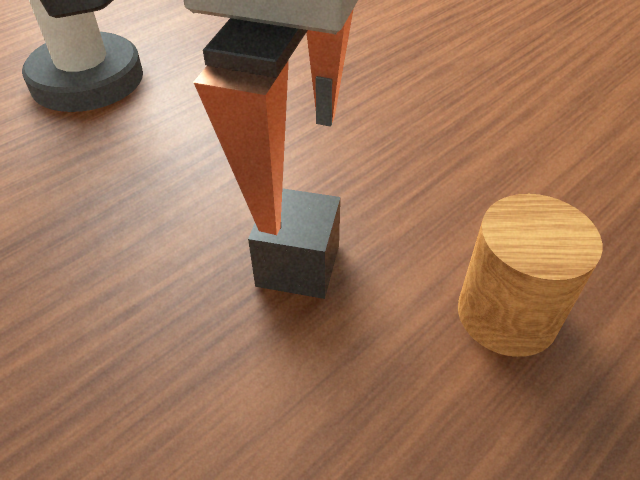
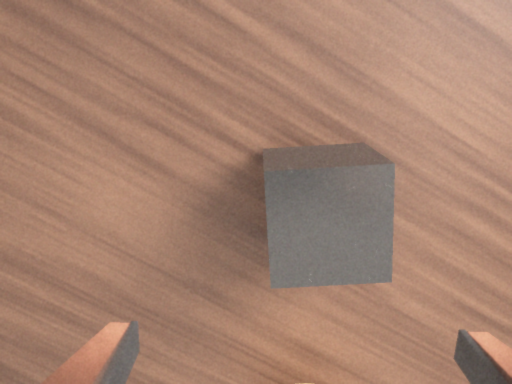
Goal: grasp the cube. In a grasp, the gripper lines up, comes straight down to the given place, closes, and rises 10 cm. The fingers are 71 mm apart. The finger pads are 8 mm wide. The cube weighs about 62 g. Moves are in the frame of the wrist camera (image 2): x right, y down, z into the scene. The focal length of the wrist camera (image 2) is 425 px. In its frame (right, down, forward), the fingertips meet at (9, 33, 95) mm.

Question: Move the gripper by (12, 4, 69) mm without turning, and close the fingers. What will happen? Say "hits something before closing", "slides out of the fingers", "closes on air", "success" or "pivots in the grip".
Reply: closes on air

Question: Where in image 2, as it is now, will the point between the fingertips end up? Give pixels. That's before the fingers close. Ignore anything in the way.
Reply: (309, 288)

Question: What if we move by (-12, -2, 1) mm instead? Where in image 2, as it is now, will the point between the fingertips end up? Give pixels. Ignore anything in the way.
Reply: (242, 330)

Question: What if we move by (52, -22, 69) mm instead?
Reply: (413, 219)

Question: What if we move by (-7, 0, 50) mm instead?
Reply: (261, 289)

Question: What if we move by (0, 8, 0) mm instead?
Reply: (297, 377)

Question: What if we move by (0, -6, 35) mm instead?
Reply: (286, 280)

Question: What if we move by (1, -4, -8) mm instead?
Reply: (308, 333)

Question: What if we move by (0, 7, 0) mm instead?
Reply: (297, 371)
